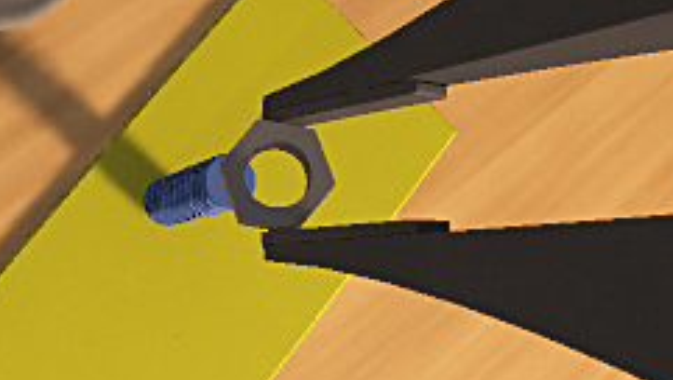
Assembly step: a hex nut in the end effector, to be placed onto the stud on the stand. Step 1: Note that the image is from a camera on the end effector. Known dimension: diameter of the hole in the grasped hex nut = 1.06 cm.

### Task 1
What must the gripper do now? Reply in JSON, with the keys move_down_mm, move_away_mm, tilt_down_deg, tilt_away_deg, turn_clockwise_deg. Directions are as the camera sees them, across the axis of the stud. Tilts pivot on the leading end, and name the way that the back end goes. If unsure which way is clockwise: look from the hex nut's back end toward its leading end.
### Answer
{"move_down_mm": -2.3, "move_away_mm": -2.5, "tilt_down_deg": 7, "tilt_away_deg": 18, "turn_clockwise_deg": 0}
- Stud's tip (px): [230, 180]
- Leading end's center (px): [274, 181]
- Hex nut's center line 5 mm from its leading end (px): [276, 177]
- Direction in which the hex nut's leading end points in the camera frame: [0.03, 0.04, 1.00]
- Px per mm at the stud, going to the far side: 5.4
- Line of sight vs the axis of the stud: 22°
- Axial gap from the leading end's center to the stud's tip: 11.9 mm
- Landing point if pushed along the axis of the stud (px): [247, 189]
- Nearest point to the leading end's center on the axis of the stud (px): [256, 172]
